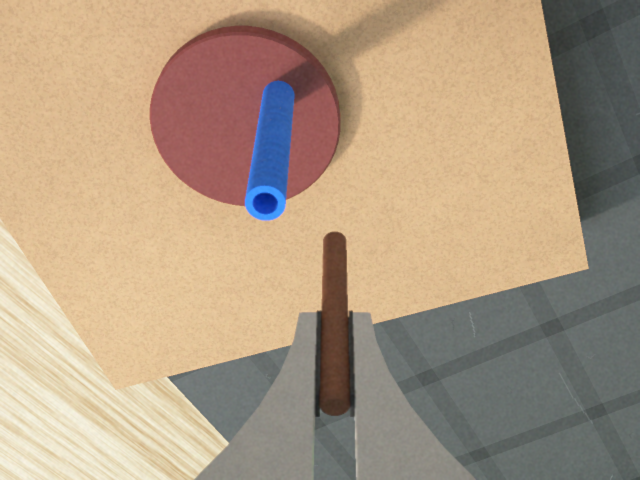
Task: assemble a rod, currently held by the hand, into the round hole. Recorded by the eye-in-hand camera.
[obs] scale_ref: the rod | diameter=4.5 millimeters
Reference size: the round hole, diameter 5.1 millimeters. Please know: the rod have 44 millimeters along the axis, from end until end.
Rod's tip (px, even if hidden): [334, 239]
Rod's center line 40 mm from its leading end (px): [334, 389]
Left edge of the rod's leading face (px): [325, 239]
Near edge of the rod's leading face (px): [335, 232]
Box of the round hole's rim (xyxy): [252, 192, 278, 214]
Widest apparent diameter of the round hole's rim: 26 px
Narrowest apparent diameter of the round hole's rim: 22 px
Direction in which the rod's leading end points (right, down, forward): [0.00, -0.56, 0.83]
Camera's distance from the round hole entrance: 15.4 cm
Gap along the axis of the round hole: 7.1 mm
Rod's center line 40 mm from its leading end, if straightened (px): [337, 387]
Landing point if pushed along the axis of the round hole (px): [334, 220]
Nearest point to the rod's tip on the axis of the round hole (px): [262, 222]

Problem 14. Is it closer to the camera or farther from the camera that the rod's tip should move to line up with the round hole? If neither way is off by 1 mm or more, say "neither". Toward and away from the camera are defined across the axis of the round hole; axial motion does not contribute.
Closer

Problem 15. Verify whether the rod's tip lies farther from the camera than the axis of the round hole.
Yes

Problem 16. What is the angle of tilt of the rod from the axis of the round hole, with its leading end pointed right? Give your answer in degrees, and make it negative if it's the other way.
1

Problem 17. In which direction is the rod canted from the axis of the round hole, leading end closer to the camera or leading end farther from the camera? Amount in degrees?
0°
